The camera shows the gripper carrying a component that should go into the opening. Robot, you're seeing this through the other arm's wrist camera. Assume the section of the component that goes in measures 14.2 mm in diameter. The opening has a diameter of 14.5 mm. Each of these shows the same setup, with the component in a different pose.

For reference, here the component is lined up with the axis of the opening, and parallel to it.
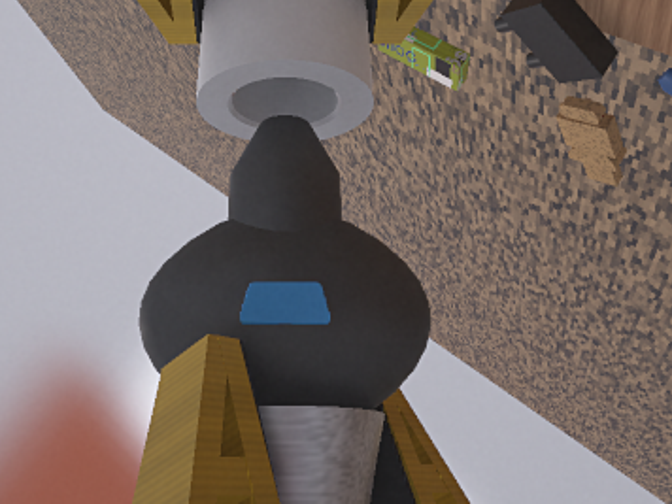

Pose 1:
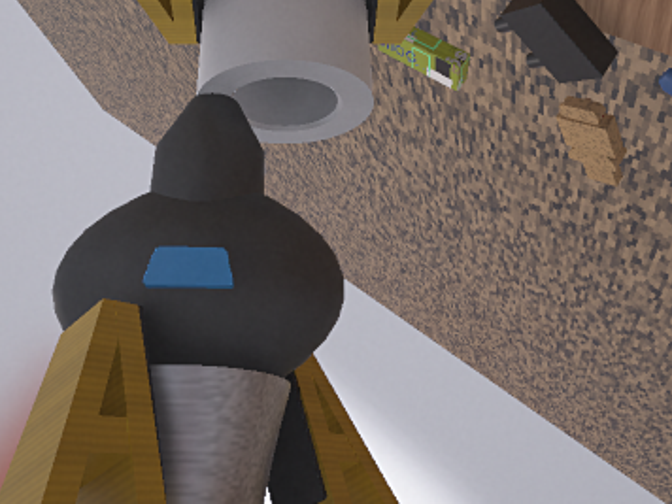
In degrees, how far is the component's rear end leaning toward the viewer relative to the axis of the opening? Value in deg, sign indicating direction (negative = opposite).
2.1
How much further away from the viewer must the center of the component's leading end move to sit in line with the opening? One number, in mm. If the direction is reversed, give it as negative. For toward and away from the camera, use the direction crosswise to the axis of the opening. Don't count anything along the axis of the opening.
0
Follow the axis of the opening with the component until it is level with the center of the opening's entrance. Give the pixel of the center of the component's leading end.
[214, 104]

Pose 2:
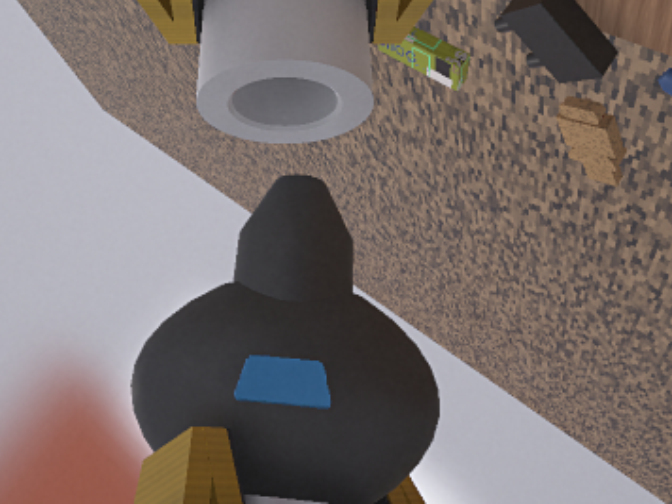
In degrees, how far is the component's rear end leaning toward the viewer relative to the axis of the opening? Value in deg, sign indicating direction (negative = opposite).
3.2
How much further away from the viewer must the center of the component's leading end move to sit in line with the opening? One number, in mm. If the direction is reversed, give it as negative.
-1
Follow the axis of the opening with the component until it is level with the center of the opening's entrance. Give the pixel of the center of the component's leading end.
[299, 110]

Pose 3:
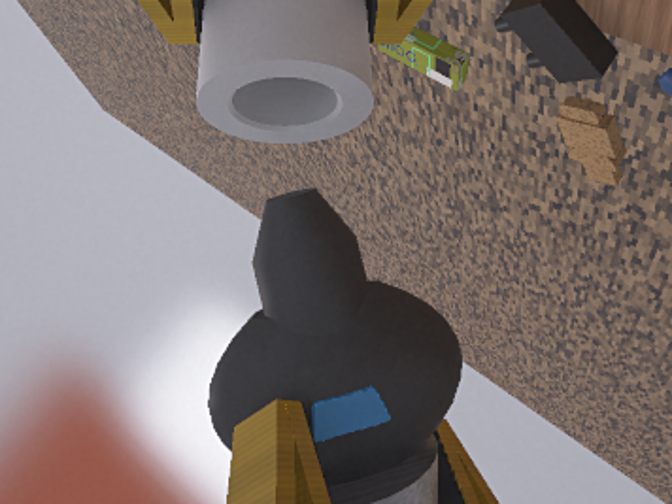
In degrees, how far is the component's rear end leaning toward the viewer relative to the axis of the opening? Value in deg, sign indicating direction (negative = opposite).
-25.7
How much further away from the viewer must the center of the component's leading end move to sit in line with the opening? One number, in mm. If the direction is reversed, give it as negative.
-4
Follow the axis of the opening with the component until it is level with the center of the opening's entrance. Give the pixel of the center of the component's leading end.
[290, 120]

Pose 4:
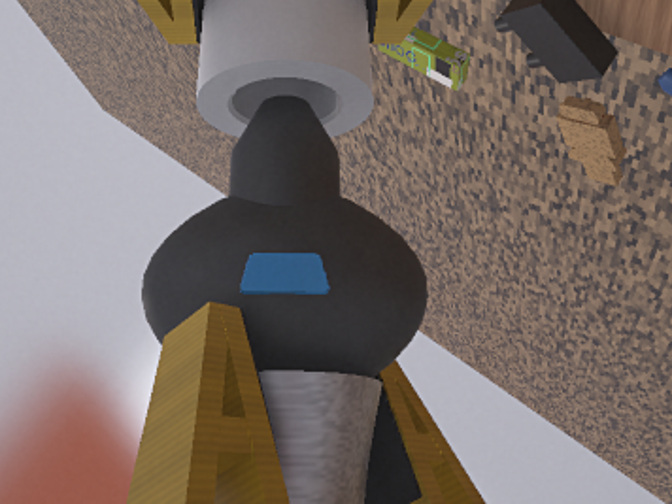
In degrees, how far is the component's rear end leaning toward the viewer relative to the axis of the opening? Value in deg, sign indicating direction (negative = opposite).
0.1
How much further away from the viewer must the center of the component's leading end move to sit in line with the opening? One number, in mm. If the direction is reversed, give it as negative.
0
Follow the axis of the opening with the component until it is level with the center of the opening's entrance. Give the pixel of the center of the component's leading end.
[285, 106]

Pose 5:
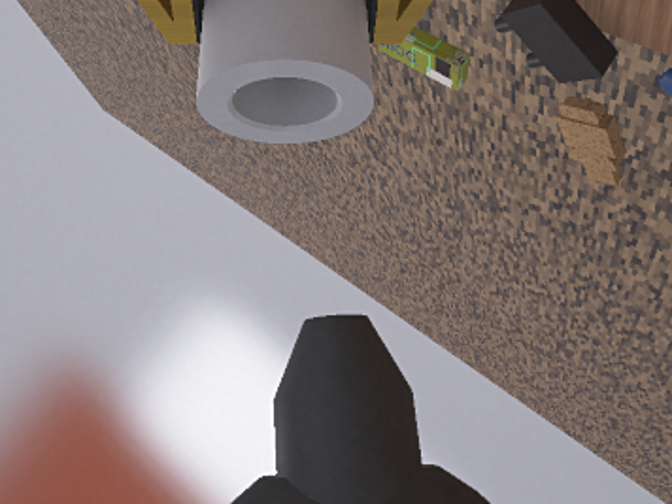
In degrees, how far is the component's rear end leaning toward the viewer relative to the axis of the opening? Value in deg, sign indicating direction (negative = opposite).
-3.9
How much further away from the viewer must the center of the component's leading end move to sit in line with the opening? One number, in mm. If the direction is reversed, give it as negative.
5
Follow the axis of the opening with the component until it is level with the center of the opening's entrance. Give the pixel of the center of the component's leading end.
[326, 86]

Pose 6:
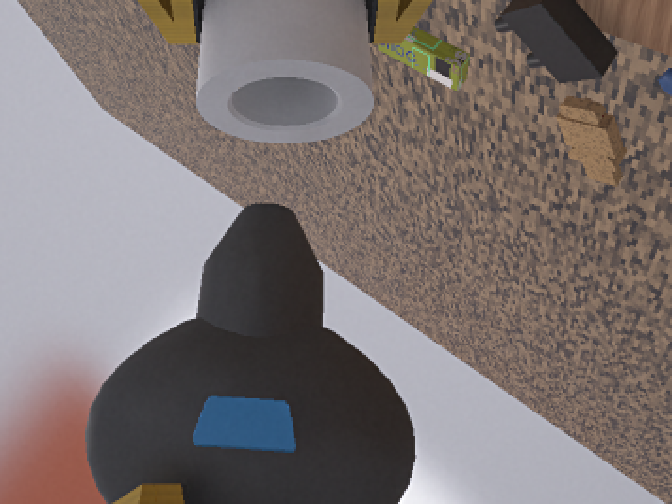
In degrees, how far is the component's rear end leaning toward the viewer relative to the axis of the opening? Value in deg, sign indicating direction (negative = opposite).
6.2
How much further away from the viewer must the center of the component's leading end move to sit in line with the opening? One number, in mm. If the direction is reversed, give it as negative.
0
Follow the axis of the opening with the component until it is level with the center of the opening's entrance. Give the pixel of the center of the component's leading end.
[269, 105]

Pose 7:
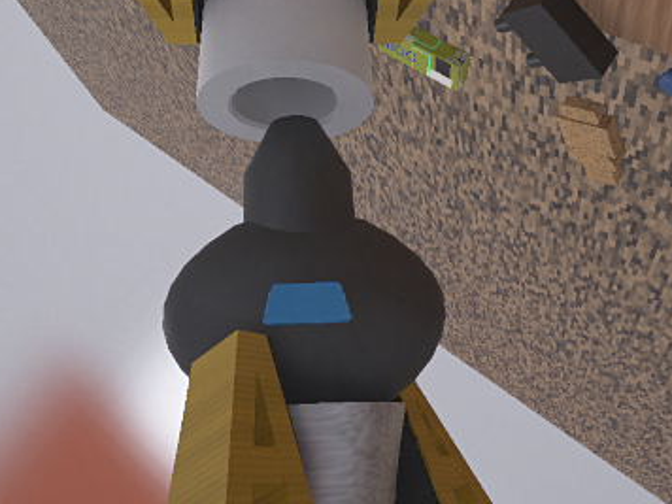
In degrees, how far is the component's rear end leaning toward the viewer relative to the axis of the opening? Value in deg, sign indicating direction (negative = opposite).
-2.3
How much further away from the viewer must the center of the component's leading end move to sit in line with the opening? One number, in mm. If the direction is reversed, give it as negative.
-1
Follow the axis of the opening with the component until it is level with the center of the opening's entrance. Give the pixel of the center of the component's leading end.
[294, 110]
